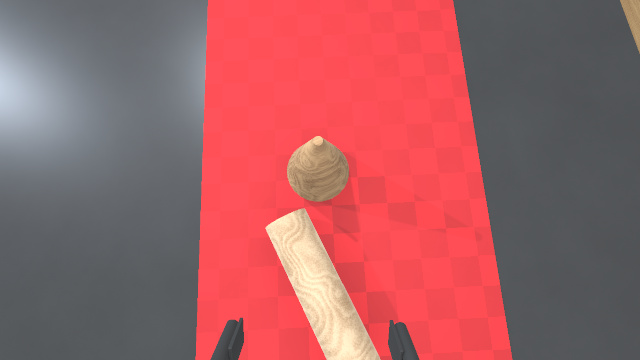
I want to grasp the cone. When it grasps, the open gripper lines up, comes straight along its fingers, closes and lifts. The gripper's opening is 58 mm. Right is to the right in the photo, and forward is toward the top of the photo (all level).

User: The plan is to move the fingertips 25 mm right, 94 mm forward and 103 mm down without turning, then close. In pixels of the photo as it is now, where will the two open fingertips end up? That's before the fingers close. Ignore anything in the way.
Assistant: (311, 167) and (384, 168)

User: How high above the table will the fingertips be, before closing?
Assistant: 39 mm

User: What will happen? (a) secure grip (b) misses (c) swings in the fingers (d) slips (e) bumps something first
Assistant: e

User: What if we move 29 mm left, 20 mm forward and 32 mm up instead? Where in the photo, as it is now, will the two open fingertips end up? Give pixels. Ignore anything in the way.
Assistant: (128, 286) and (315, 289)

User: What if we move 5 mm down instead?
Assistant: (247, 327) and (387, 329)

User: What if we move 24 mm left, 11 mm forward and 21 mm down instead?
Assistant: (204, 292) and (327, 294)

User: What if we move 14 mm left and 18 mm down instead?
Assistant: (223, 318) and (350, 321)

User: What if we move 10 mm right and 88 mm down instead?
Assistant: (289, 295) and (374, 296)
